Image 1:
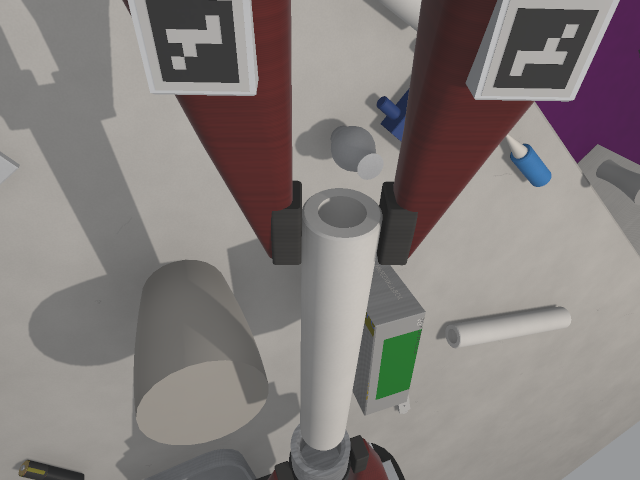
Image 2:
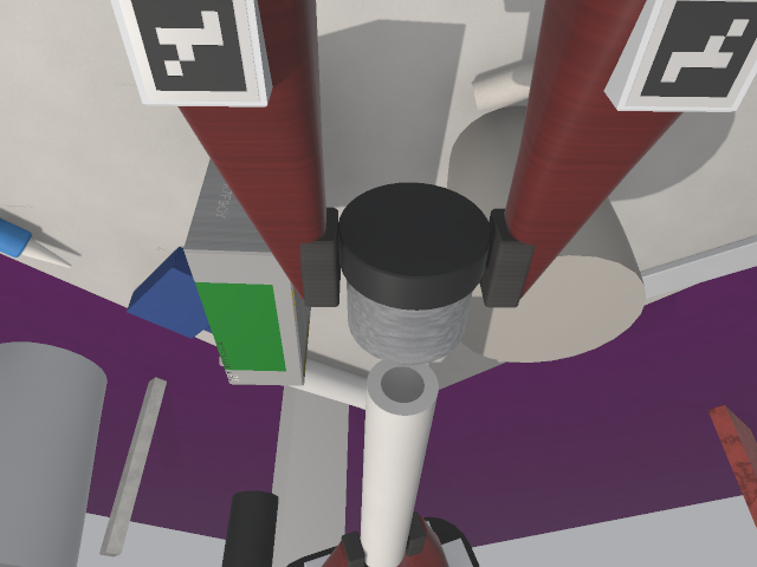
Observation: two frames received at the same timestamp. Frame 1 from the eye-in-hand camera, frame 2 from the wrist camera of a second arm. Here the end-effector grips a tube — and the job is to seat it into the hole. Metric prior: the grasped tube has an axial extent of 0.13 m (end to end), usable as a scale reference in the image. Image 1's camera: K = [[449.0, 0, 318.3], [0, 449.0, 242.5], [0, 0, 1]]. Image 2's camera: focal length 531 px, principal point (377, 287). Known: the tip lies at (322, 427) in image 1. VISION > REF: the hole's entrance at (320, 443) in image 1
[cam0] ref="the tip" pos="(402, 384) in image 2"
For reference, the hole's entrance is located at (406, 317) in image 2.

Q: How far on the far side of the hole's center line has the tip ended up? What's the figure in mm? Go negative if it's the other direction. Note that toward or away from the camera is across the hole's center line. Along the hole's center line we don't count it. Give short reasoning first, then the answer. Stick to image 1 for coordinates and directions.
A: Image 1: tip at (322, 427), hole at (320, 443)
Image 2: tip at (402, 384), hole at (406, 317)
Let g be the gap along the axis, d the offset away from image 1's camera, and s the offset to the right in image 1
s ≈ 0.7 mm
In image 1 it looks 7.1 mm out along the axis: 0.36 g + 0.93 d = 7.1
In image 2 it looks 19.2 mm out along the axis: 0.67 g - 0.65 d + 0.36 s = 19.2
Solving: g = 25.9 mm, d = -2.4 mm
So: -2.4
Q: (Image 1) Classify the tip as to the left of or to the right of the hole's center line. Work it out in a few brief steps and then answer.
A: Tip at (322, 427), hole at (320, 443)
Gap along the axis ≈ 26.0 mm
Pushed straight in, it lands at (321, 449)
Its miss has a component of 1.4 px to the right
Scale that way ≈ 2.0 px/mm
Offset = 1.4 / 2.0 = 0.7 mm
So: right
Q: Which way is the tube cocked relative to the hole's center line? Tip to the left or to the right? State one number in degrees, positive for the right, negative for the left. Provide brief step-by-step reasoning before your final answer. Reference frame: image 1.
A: Tip at (322, 427)
50 mm back along its center line: (327, 371)
If it were straight, that would be at (325, 371)
The difference has a component of 2.5 px to the right
At about 2.63 px/mm, that's 2.5 / 2.63 = 1.0 mm
Its back end leans asin(1.0 / 50) = 1° that way, so its tip points to the left
So: -1
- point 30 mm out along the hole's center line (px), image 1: (321, 417)
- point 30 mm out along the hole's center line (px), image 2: (400, 384)
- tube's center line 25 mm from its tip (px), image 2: (397, 429)
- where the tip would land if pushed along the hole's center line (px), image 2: (408, 325)
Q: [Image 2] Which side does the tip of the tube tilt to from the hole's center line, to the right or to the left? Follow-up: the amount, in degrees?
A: 1° right
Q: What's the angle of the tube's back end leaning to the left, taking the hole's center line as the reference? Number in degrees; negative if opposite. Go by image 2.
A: +1
